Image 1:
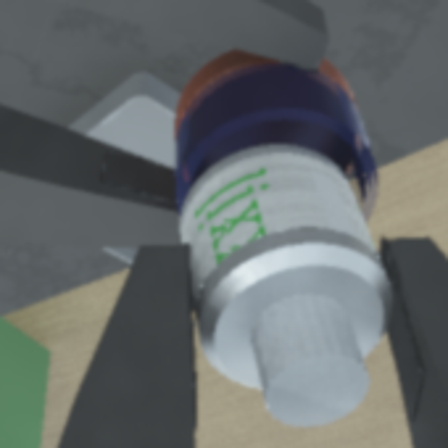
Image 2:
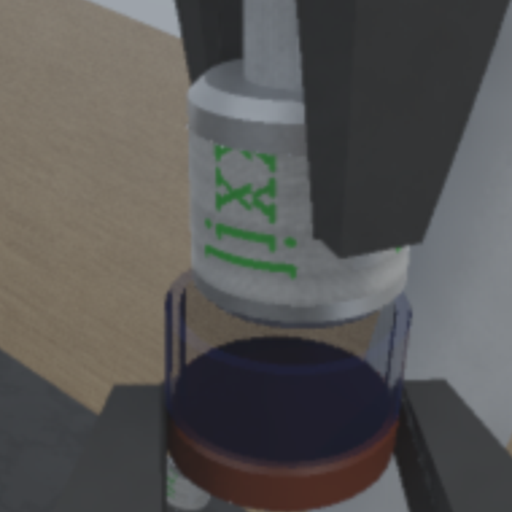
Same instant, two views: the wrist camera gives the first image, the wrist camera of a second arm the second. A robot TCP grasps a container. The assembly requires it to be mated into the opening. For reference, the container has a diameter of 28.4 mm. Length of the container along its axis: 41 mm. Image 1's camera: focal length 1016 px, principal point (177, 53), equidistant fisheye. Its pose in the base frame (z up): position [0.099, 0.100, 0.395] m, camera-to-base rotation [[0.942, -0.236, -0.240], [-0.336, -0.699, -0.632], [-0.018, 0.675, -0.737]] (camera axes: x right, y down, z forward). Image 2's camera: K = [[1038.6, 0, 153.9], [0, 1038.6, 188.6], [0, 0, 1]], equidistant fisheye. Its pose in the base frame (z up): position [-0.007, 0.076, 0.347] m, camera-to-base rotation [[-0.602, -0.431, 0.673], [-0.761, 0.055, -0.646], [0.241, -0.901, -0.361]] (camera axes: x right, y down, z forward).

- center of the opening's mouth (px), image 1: (278, 195)
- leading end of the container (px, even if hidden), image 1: (265, 211)
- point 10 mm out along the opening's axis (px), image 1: (285, 232)
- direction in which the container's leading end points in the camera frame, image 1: [-0.10, -0.46, 0.88]
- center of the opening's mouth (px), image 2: (288, 304)
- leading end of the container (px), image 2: (299, 286)
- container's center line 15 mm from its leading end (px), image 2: (301, 179)
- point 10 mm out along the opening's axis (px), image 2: (292, 239)
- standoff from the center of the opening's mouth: 4.2 mm
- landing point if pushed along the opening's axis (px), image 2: (297, 313)
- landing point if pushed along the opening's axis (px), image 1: (263, 196)
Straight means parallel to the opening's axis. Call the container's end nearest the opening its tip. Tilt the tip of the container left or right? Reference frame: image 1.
Right
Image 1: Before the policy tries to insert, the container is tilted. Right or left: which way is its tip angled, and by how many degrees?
Left, 4 degrees
